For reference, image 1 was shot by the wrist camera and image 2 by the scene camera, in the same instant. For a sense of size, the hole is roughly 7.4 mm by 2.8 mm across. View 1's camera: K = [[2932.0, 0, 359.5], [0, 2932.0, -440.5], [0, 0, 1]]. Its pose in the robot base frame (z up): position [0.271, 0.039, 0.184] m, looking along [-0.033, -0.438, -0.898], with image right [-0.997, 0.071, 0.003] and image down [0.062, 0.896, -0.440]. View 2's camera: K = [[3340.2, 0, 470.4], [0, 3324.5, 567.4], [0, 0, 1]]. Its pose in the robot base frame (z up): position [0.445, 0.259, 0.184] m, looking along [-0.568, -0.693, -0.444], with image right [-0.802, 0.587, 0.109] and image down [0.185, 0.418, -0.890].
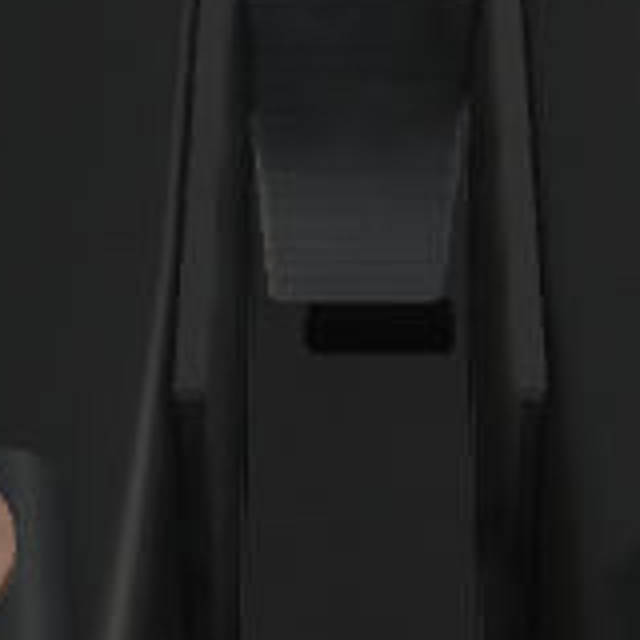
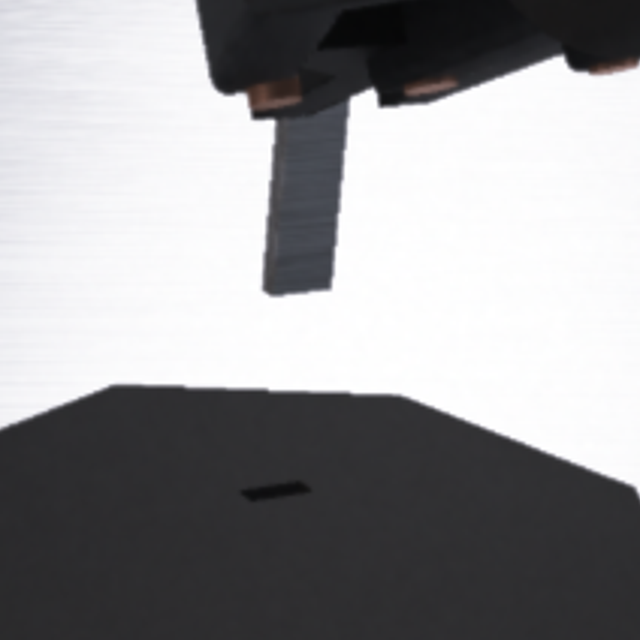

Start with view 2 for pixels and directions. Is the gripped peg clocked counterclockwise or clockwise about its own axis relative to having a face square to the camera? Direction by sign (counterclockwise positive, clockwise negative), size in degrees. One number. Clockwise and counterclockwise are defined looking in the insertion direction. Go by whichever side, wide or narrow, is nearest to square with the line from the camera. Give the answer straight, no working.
31

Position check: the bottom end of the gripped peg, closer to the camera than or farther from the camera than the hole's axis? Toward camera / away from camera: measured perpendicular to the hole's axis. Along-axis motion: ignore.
closer

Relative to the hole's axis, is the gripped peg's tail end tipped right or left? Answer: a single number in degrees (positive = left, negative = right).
0
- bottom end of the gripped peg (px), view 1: [355, 270]
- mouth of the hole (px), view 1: [380, 325]
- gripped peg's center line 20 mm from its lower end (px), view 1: [357, 139]
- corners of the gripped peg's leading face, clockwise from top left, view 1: [269, 239], [441, 240], [442, 301], [268, 301]
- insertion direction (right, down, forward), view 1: [0.00, 0.44, 0.90]
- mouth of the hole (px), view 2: [275, 491]
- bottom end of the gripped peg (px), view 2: [296, 289]
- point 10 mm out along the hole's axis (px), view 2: [284, 401]
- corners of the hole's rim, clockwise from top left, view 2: [237, 490], [301, 480], [314, 491], [250, 502]
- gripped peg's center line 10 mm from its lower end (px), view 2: [305, 193]
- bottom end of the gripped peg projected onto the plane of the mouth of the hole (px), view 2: [276, 503]
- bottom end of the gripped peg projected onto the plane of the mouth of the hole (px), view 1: [354, 376]

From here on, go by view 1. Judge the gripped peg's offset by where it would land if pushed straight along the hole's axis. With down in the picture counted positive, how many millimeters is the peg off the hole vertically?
2.5 mm

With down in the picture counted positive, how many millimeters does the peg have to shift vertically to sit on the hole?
-2.5 mm
